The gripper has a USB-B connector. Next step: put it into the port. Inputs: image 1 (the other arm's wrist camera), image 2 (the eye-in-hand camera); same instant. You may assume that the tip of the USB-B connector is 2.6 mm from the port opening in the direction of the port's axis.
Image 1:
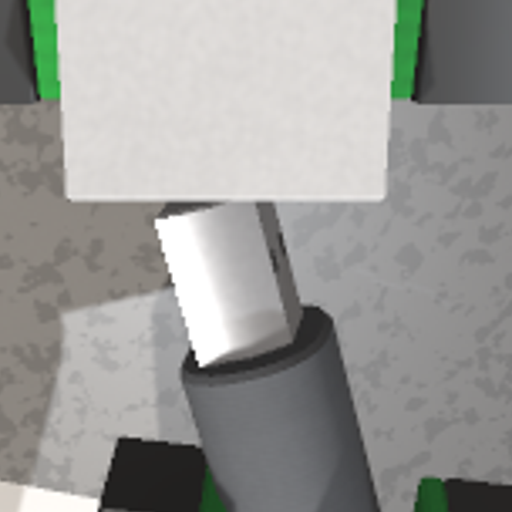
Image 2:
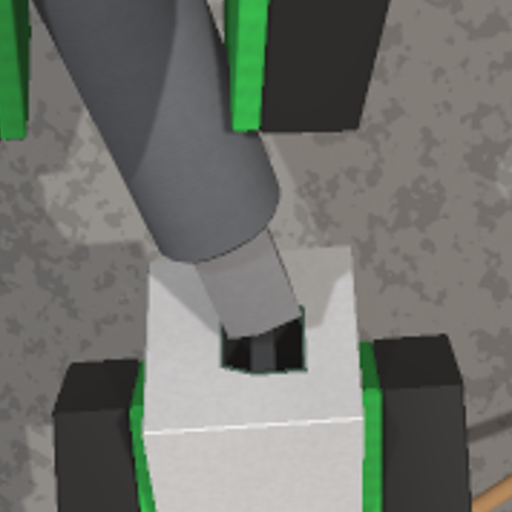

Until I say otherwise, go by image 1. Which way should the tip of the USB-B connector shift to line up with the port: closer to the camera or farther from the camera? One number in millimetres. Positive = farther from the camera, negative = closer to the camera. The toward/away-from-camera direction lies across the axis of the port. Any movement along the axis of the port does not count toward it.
-2.0
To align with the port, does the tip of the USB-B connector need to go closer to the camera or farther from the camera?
Closer
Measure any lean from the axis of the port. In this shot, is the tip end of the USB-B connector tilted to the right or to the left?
It's tilted to the left.
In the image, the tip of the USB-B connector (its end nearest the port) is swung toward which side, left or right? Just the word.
left
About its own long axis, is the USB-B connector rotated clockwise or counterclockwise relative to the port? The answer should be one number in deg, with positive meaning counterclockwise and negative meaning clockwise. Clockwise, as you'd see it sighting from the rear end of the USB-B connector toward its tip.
11
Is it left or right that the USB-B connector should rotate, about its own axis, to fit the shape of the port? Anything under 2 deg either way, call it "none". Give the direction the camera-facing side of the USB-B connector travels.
Right
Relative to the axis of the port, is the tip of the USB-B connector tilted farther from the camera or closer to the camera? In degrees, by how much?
1 deg closer
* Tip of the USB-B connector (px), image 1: (211, 188)
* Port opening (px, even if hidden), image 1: (208, 158)
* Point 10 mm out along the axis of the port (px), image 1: (209, 296)
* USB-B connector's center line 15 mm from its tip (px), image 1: (264, 374)
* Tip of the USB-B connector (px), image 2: (259, 307)
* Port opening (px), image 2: (262, 341)
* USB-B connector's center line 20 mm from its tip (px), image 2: (184, 141)
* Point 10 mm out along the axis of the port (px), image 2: (257, 261)
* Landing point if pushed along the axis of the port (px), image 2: (260, 327)
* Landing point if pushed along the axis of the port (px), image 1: (211, 151)
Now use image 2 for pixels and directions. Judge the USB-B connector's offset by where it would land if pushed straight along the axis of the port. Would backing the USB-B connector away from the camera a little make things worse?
Yes
